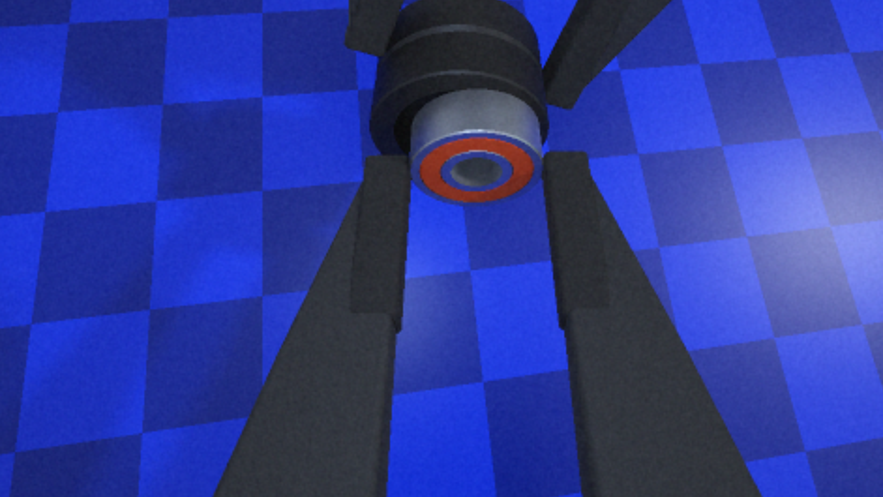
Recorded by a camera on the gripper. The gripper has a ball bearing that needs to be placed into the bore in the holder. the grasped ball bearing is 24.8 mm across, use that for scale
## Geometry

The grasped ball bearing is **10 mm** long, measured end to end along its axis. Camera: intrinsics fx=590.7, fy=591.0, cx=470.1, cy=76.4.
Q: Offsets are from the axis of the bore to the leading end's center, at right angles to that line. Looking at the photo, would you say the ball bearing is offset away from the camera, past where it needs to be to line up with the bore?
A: No
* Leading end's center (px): (475, 131)
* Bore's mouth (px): (459, 133)
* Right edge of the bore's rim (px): (524, 133)
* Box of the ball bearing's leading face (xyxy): [411, 89, 538, 167]
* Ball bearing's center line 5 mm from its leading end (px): (476, 152)
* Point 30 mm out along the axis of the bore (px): (459, 281)
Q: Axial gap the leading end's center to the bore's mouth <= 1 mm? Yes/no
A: Yes
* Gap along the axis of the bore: 0.3 mm
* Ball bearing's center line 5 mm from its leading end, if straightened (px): (475, 152)
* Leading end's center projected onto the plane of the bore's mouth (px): (475, 130)
